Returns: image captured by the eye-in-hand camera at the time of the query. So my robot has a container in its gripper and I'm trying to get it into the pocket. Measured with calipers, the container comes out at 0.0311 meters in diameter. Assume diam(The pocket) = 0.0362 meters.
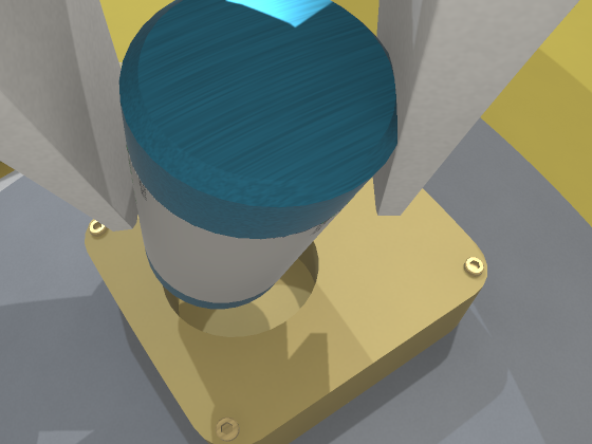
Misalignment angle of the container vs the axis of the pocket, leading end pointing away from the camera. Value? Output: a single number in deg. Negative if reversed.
19
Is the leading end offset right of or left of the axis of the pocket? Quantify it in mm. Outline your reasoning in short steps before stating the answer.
Leading end at (218, 240), pocket at (239, 264)
Gap along the axis ≈ 9.0 mm
Pushed straight in, it lands at (223, 261)
Its miss has a component of 14.0 px left
Scale that way ≈ 4.4 px/mm
Offset = 14.0 / 4.4 = 3.2 mm
So: 3.2 mm left
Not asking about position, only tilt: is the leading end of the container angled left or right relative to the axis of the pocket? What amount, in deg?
10° left
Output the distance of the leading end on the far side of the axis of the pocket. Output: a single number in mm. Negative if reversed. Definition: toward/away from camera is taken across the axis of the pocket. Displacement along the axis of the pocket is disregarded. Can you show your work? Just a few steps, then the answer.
Leading end at (218, 240), pocket at (239, 264)
Gap along the axis ≈ 9.0 mm
Pushed straight in, it lands at (223, 261)
Its miss has a component of 6.4 px away from the camera
Scale that way ≈ 3.64 px/mm
Offset = 6.4 / 3.64 = 1.8 mm
So: 1.8
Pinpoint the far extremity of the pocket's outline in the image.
(224, 205)
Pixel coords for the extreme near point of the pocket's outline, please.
(257, 333)
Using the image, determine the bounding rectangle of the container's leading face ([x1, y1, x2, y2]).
[155, 183, 280, 301]
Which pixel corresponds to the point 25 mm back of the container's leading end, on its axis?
(230, 195)
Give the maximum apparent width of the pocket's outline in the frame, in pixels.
158
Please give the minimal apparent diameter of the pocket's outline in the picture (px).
132
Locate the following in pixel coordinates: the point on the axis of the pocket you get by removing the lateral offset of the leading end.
(234, 242)
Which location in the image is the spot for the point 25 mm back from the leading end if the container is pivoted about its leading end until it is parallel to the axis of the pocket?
(197, 162)
